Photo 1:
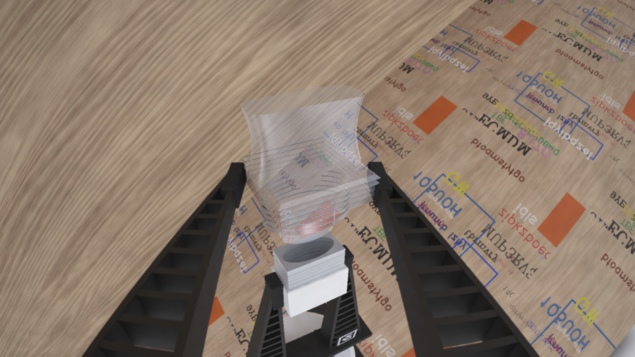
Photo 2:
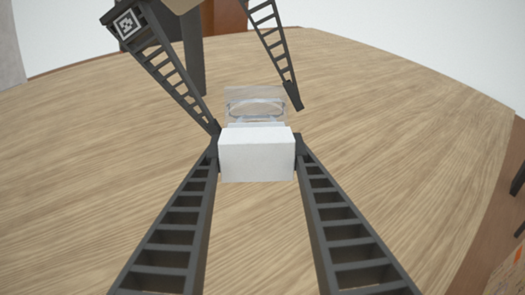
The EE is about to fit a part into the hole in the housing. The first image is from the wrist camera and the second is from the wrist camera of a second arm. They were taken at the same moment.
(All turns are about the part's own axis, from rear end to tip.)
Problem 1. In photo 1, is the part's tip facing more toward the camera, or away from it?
away
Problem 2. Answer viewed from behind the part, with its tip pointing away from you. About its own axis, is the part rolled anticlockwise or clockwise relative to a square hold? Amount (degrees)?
anticlockwise, 27 degrees
